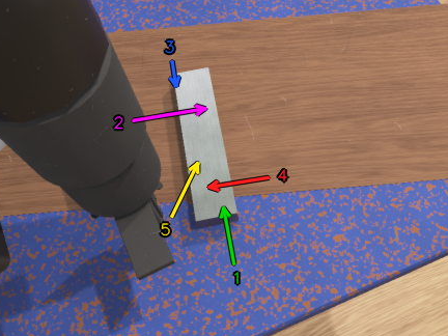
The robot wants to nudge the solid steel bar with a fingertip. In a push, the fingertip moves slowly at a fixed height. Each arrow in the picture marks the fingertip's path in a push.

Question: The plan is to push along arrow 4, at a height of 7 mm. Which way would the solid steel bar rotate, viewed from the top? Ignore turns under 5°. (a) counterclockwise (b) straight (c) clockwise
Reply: c
